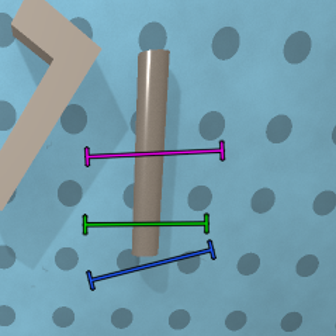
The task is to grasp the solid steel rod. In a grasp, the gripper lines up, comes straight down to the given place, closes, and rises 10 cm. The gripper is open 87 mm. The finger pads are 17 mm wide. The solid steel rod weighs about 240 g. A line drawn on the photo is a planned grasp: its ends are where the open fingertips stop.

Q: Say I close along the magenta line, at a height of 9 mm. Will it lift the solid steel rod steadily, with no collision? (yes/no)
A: yes
